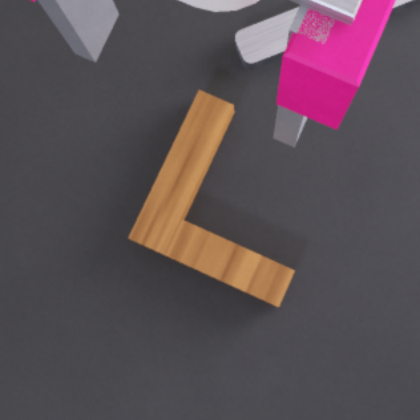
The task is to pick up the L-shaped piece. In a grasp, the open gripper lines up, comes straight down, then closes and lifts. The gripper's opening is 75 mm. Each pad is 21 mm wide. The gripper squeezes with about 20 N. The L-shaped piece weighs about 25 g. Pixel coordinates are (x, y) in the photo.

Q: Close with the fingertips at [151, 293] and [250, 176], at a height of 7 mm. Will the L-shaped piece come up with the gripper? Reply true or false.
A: true
